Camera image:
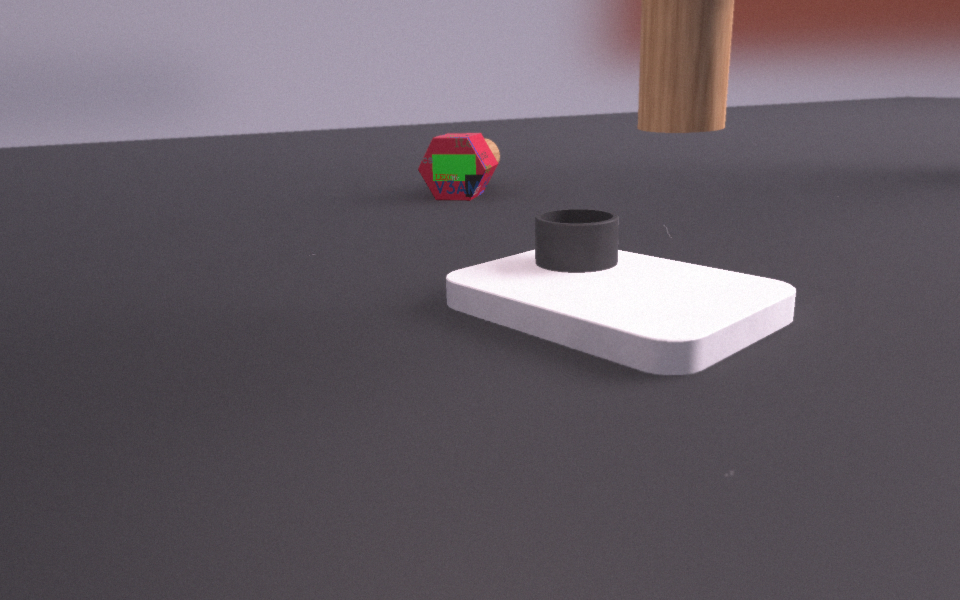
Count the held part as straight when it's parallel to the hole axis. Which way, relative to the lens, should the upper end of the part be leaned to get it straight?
Away from the lens
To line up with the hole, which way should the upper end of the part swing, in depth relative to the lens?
Away from the lens
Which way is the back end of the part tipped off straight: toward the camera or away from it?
The back end is tipped toward the camera.
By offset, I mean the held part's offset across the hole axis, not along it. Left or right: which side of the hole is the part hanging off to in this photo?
right
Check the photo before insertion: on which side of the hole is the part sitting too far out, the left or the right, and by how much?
The right, 28.5 mm
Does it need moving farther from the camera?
Yes.
